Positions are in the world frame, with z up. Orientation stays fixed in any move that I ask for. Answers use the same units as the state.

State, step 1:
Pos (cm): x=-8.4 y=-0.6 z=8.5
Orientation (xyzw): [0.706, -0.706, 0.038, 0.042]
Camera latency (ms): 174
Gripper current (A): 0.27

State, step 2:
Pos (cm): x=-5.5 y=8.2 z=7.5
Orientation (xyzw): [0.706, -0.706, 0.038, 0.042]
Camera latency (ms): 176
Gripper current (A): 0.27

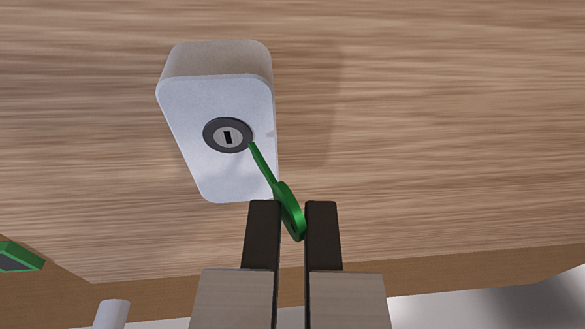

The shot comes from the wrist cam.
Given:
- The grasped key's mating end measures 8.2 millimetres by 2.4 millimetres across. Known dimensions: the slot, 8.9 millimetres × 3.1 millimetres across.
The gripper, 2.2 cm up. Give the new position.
x=-5.5 y=8.2 z=9.7
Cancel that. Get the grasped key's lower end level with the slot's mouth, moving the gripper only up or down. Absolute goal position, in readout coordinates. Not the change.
x=-5.5 y=8.2 z=6.9
